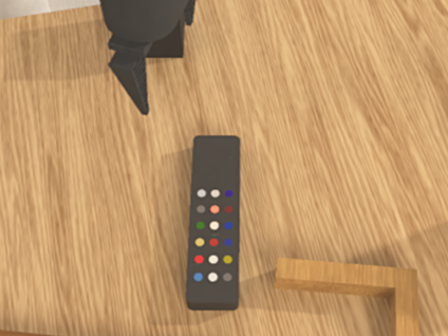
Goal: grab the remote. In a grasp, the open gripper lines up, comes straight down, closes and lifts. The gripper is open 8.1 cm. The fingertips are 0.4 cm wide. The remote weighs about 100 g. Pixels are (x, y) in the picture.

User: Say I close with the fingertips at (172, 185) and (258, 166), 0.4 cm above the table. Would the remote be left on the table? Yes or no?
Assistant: No
